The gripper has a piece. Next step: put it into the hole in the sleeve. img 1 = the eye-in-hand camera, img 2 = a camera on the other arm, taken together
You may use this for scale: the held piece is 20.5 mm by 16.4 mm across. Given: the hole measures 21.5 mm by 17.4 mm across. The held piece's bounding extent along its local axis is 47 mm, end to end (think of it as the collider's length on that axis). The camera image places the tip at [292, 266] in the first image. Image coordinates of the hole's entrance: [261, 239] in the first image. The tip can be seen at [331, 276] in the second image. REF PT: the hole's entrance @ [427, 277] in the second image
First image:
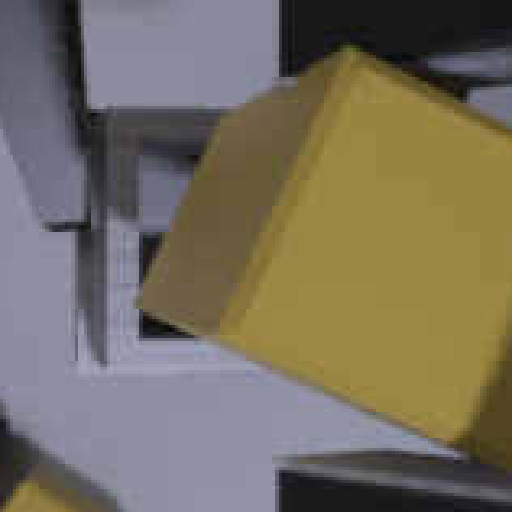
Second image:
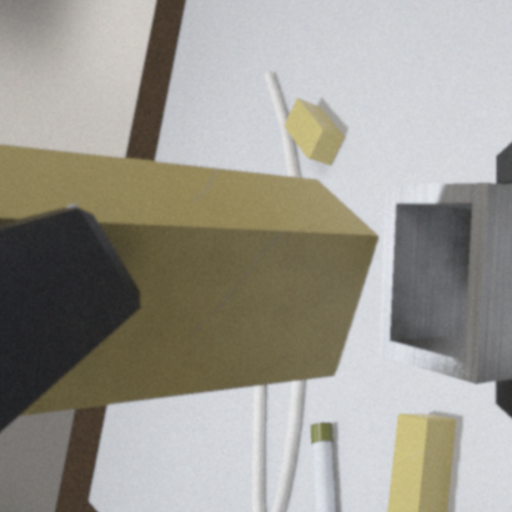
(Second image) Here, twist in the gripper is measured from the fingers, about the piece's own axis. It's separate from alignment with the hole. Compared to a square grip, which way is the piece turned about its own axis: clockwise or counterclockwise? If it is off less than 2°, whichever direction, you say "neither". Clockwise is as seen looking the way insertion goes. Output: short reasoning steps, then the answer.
Across its tip, its midline runs from [314, 335] to [350, 212]
Square in the fingers, that would run from [329, 346] to [334, 205]
So it's rolled about 25° clockwise
Answer: clockwise
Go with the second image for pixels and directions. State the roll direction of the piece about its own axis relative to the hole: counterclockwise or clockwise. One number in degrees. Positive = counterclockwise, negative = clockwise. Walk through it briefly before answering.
Across its tip, its midline runs from [314, 335] to [350, 212]
Matched to the hole, that would run from [329, 346] to [334, 205]
So it's rolled about 25° clockwise
Answer: -25
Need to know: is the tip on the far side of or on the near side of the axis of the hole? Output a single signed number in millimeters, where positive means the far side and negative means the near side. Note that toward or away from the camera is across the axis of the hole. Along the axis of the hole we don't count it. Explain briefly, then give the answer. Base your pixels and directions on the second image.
Tip at [331, 276], hole at [427, 277]
Gap along the axis ≈ 14.4 mm
Pushed straight in, it lands at [417, 276]
Its miss has a component of 9.9 px to the far side
Scale that way ≈ 4.27 px/mm
Offset = 9.9 / 4.27 = 2.3 mm
Answer: 2.3
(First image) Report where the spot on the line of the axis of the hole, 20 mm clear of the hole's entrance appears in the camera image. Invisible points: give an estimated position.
[305, 236]
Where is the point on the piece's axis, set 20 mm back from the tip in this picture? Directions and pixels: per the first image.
[347, 269]
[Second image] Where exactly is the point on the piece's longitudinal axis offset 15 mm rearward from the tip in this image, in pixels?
[217, 276]
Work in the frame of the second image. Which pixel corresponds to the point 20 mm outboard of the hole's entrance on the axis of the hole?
[301, 277]
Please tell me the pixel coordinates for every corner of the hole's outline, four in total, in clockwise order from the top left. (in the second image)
[395, 202], [472, 203], [463, 360], [389, 341]
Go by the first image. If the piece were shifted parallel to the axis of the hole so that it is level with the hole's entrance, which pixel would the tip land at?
[262, 266]
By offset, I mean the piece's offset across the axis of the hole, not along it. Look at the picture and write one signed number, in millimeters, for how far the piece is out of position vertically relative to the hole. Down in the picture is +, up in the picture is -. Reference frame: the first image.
+2.3 mm
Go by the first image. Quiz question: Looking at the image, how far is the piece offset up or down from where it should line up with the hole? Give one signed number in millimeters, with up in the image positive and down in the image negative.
-2.3 mm
